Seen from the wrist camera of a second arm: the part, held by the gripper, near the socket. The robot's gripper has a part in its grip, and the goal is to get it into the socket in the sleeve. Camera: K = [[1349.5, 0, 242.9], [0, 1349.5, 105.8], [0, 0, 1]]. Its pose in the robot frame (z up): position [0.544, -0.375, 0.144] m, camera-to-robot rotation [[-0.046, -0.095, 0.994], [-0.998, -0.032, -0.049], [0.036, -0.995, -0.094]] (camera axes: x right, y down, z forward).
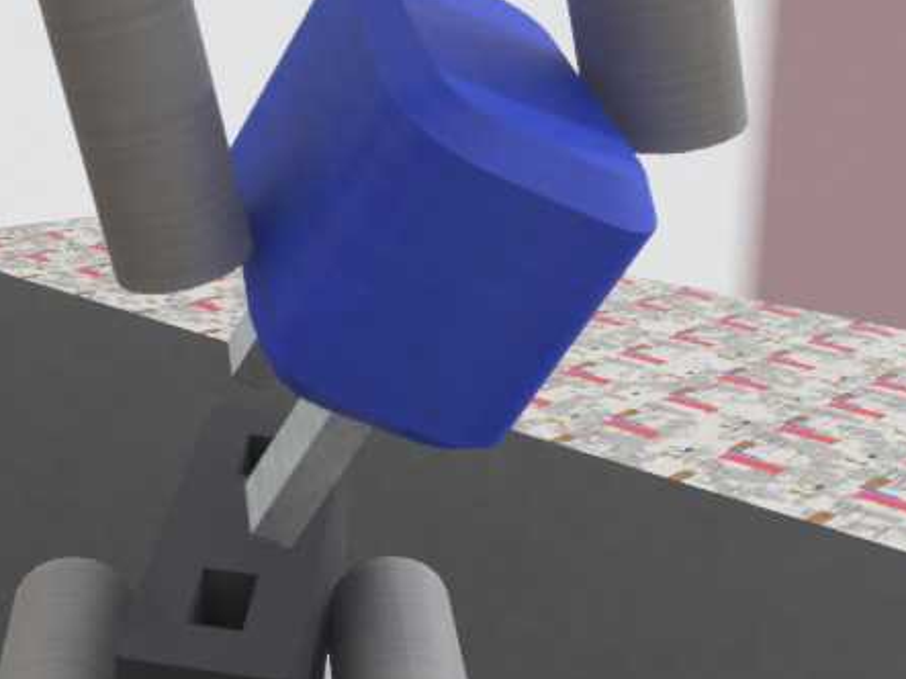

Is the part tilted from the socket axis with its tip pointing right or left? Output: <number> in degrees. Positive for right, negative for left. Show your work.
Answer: Tip at x=254, y=437
30 mm back along its center line: x=408, y=194
If it were straight, that would be at x=256, y=149
The difference has a component of 152.2 px right
At about 11.18 px/mm, that's 152.2 / 11.18 = 13.6 mm
Its rear end leans asin(13.6 / 30) = 27° that way, so its tip points left
Answer: -27
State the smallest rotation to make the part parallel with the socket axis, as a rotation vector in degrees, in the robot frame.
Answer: [-26, 6, -7]
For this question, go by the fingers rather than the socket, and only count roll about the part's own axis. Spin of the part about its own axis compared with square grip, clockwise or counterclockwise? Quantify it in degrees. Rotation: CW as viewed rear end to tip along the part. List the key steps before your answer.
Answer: Across its tip, its midline runs from x=235, y=431 to x=272, y=444
Square in the fingers, that would run from x=236, y=433 to x=271, y=442
So it's rolled about 7° clockwise
Answer: 7° clockwise
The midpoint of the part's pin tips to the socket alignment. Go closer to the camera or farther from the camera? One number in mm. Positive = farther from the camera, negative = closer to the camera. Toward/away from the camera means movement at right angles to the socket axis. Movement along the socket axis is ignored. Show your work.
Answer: Tip at x=254, y=437, socket at x=246, y=522
Gap along the axis ≈ 6.1 mm
Pushed straight in, it lands at x=253, y=491
Its miss has a component of 31.0 px farther from the camera
Scale that way ≈ 6.28 px/mm
Offset = 31.0 / 6.28 = 4.9 mm
Answer: -4.9
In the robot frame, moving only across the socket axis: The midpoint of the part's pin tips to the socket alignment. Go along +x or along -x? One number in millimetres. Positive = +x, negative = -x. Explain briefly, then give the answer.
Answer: Move right ≈ -0.7 mm, along [-0.05, -1.00, 0.03]
Move farther from the camera ≈ -4.9 mm, along [0.97, -0.04, 0.24]
x: -0.7 × -0.05 + -4.9 × 0.97 = -4.7 mm
Answer: -4.7
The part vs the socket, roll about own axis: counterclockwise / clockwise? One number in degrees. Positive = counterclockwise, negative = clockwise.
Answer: 18
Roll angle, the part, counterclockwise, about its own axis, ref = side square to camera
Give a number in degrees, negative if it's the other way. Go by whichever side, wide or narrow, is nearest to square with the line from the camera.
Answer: 25
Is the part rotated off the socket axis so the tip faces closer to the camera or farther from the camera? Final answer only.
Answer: Farther
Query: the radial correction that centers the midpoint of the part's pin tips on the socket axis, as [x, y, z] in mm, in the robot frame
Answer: [-4.7, 0.9, -1.2]
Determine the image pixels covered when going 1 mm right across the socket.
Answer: 10.5
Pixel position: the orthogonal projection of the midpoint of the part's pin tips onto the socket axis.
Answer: x=246, y=467
